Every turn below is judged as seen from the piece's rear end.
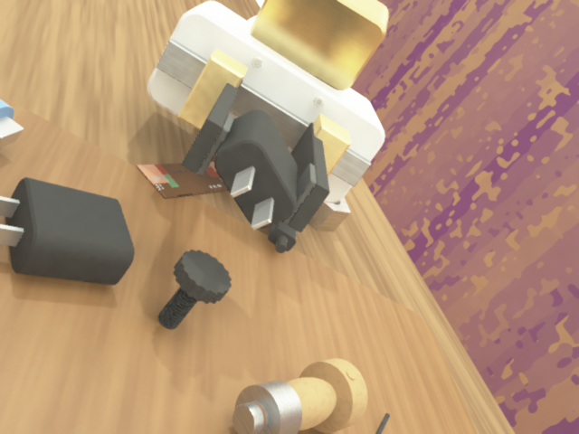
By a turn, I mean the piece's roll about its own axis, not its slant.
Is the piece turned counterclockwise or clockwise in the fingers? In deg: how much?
30 degrees counterclockwise

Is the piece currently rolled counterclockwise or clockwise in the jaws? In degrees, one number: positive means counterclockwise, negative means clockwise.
30
